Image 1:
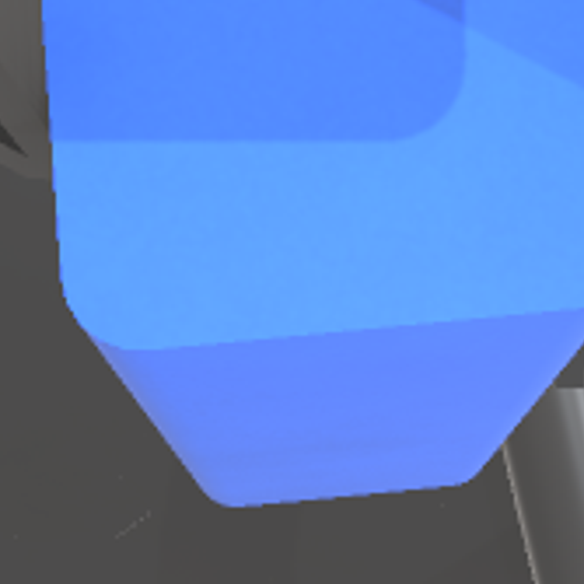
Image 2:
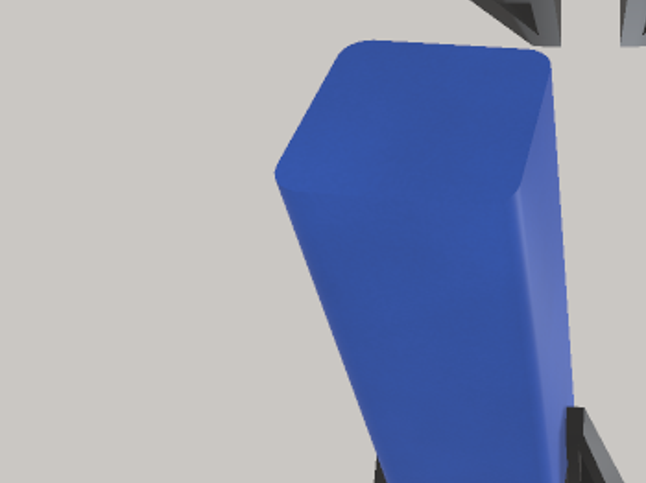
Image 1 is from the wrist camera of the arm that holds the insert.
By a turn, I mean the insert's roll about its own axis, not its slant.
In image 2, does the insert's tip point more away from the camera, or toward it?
toward
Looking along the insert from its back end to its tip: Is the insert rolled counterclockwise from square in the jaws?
yes
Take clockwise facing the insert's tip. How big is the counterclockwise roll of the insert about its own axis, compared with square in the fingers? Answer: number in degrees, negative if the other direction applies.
-6
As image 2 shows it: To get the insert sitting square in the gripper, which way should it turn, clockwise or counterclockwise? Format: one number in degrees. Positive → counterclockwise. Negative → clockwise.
+6
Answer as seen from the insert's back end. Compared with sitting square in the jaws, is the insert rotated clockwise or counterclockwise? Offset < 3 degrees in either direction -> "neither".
counterclockwise
